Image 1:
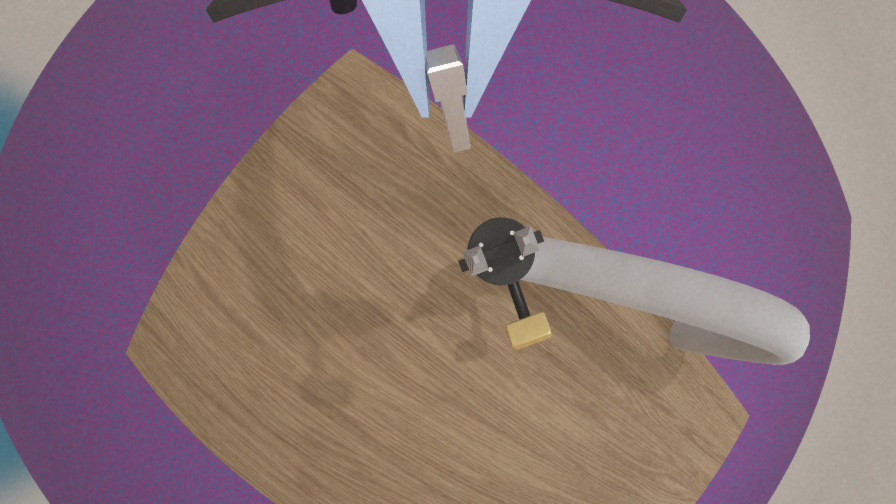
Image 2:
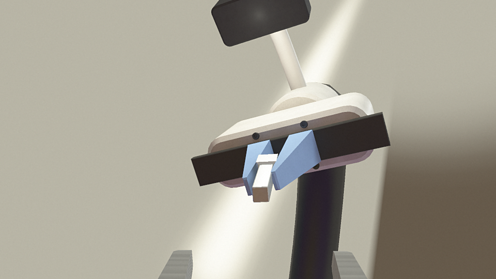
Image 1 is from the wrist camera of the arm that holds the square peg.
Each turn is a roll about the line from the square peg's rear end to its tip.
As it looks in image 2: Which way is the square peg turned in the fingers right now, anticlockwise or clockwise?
Clockwise

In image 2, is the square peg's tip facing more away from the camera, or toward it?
Toward

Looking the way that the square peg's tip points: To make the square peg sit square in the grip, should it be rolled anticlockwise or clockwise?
Clockwise

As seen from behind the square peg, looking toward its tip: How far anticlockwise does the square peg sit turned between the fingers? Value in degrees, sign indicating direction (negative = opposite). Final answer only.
12
